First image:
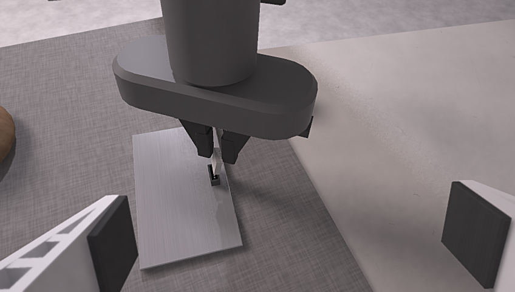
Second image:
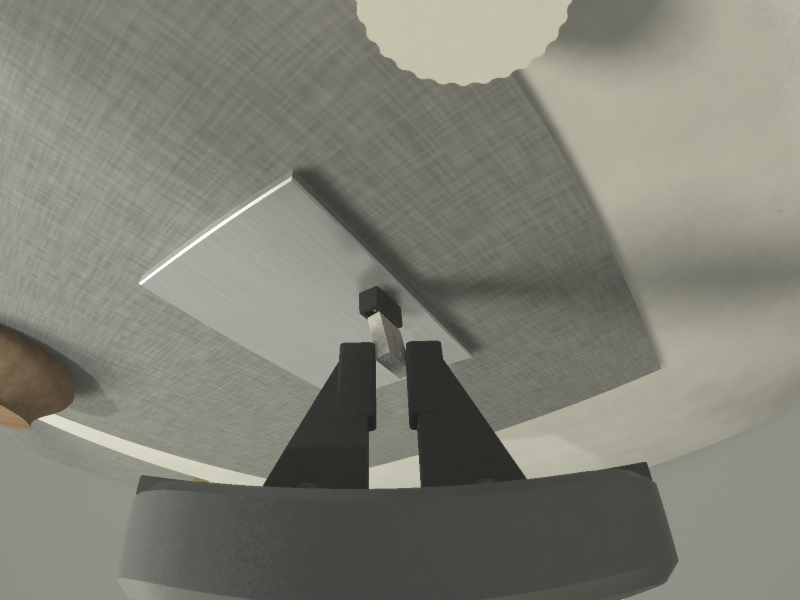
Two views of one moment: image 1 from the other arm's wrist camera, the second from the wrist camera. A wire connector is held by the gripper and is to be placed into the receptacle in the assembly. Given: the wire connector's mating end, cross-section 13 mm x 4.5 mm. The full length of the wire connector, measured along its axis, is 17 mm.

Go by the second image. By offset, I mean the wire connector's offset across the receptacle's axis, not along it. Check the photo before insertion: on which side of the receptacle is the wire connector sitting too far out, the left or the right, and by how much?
The right, 0.7 mm

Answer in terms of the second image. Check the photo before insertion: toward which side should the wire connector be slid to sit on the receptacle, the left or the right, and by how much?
The left, 0.7 mm

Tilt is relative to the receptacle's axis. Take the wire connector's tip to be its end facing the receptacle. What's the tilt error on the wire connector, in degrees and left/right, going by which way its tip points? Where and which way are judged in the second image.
8° left

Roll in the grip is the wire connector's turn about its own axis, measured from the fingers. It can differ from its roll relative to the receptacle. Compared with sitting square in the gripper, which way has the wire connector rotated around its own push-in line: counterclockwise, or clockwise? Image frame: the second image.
It has rotated counterclockwise, by 31 degrees.

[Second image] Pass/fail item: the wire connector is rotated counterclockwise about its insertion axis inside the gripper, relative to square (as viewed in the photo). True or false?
True

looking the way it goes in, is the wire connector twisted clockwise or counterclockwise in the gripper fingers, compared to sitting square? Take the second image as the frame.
counterclockwise

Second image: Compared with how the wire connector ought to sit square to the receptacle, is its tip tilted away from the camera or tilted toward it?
Away from the camera

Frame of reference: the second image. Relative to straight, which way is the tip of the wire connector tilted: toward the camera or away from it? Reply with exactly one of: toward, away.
away

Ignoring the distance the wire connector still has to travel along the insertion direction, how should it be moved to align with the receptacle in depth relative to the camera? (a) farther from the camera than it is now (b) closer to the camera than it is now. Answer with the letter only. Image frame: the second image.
a
